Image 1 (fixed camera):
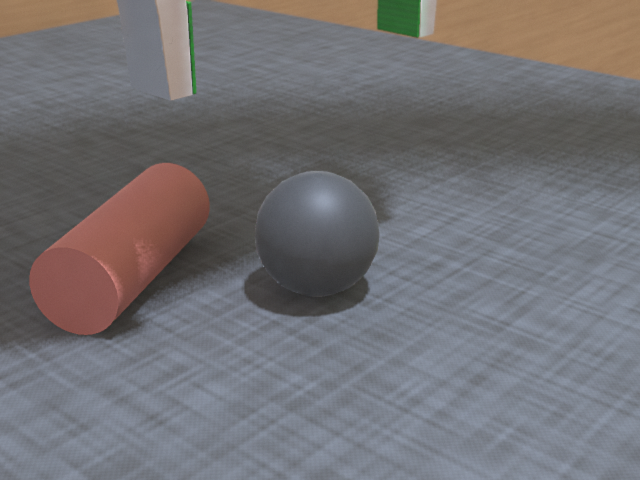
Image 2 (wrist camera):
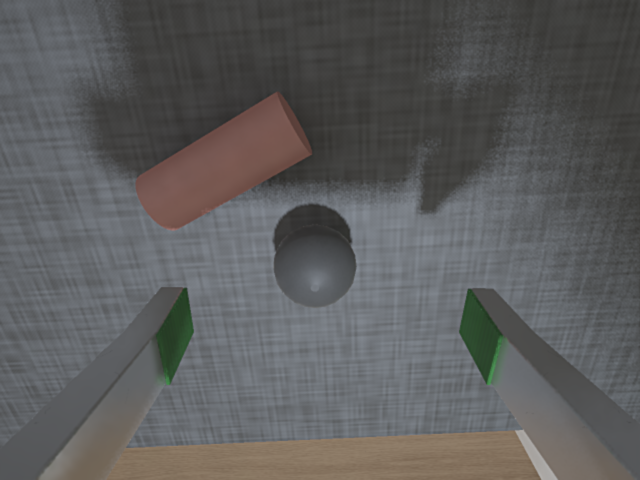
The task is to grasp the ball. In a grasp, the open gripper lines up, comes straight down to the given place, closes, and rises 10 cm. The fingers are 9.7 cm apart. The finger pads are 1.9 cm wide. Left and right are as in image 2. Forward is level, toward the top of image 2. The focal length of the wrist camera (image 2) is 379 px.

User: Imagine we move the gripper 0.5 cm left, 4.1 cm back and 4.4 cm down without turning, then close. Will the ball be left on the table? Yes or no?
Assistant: Yes

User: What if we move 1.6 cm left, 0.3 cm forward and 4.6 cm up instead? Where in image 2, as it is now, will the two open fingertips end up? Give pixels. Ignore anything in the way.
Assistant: [66, 410] and [465, 410]

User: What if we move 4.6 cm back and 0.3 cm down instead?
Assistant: [209, 397] and [442, 397]

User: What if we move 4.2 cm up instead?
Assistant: [141, 407] and [520, 407]
